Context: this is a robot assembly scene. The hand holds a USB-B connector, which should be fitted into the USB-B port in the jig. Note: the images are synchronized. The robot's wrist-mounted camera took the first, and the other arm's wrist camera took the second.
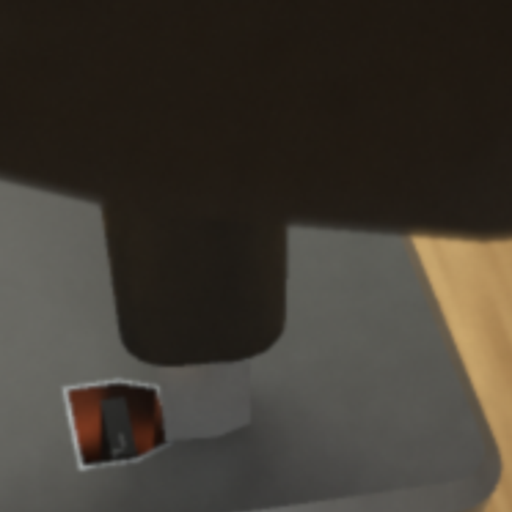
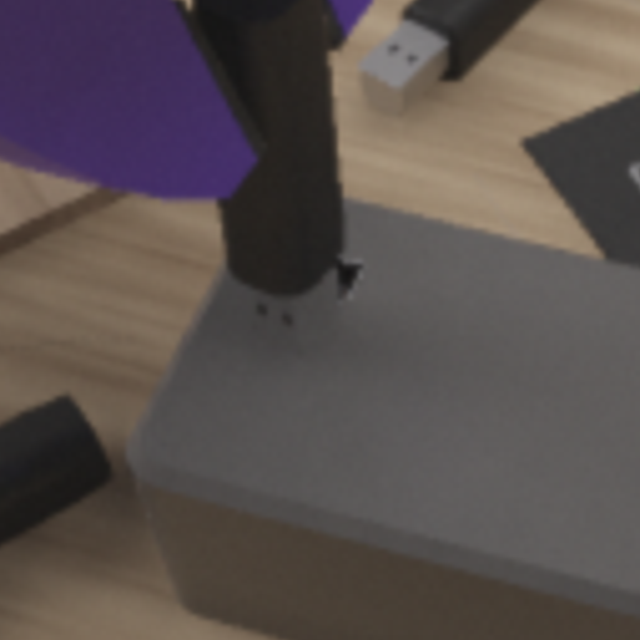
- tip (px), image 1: [206, 402]
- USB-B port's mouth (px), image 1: [118, 421]
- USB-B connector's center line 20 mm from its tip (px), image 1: [196, 242]
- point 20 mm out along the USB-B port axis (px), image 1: [122, 259]
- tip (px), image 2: [296, 328]
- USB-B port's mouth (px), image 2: [318, 281]
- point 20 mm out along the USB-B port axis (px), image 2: [299, 171]
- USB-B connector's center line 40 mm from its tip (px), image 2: [264, 64]
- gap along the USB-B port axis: 0.6 mm
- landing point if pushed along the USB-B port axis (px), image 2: [296, 331]
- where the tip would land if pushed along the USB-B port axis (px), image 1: [205, 406]
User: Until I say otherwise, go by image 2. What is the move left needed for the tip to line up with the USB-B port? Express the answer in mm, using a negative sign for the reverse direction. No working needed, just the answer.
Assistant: -3.7
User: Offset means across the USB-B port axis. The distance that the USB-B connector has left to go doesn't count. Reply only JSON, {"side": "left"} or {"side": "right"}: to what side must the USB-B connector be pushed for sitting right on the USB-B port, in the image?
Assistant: {"side": "right"}
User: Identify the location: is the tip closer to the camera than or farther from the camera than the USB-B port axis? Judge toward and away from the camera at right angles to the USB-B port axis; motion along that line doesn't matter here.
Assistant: closer
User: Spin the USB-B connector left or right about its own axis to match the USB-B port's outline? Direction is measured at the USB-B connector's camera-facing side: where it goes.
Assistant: right
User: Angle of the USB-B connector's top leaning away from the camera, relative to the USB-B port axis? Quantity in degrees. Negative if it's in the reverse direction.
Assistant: 6
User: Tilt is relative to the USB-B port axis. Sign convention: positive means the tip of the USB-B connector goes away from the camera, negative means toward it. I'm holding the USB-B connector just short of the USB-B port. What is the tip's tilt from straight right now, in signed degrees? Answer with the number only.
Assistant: -6
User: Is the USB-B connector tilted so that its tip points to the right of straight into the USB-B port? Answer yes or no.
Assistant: no
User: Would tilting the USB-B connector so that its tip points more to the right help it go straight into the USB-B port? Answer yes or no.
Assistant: yes
